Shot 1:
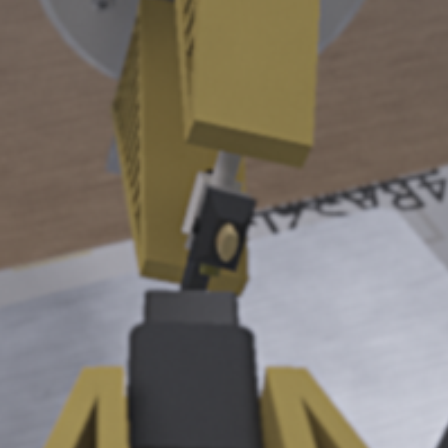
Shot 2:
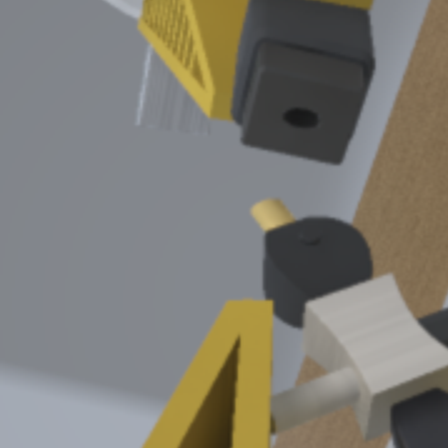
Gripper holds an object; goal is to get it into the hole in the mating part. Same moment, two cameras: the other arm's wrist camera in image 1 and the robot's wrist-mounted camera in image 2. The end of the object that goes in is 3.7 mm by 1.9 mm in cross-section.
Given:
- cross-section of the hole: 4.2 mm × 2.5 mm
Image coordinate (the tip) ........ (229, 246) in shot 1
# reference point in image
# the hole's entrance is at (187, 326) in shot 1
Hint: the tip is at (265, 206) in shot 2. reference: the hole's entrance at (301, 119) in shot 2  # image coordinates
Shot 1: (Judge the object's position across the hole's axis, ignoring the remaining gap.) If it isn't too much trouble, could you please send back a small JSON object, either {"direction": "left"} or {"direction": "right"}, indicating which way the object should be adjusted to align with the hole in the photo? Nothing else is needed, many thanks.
{"direction": "left"}
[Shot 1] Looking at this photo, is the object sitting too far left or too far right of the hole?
It's sitting too far right.
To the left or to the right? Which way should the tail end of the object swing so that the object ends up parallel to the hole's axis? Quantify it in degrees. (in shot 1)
3° right
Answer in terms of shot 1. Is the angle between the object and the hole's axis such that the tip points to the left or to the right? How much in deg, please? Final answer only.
3° right
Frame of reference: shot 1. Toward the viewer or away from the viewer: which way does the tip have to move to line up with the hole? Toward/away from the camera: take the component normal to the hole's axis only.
away
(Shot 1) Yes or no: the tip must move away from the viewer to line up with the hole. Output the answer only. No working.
yes
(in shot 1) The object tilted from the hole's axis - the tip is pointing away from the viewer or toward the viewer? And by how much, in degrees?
29° toward
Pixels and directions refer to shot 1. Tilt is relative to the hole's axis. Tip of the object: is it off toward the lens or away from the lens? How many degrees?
Toward the lens, 29°
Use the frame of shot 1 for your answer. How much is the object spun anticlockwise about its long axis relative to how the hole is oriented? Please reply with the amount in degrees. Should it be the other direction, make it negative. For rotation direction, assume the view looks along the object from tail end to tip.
13
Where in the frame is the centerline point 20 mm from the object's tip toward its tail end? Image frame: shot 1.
(216, 218)
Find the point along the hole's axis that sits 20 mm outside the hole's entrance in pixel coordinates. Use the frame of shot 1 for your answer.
(185, 216)
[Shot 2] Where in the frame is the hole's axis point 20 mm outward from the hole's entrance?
(301, 222)
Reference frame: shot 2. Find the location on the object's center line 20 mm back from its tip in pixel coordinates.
(361, 331)
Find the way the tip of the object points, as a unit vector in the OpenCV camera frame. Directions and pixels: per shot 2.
[-0.47, -0.65, 0.60]
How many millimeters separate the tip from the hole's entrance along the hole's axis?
11.2 mm
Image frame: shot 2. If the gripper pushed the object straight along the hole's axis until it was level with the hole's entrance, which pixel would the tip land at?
(268, 151)
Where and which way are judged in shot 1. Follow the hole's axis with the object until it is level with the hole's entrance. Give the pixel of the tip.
(233, 311)
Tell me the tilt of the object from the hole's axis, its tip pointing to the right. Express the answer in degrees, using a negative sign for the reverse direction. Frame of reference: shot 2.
-29
